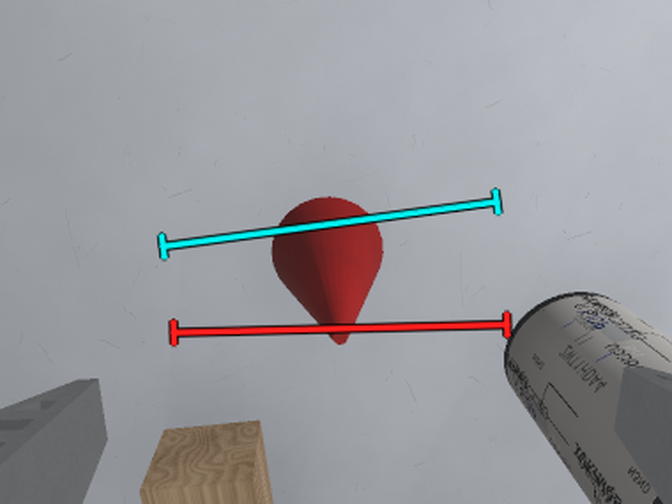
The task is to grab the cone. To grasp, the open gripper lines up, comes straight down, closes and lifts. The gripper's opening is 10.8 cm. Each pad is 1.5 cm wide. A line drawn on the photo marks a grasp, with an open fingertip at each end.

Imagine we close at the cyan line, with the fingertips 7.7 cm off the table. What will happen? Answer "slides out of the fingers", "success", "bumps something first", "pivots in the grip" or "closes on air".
closes on air
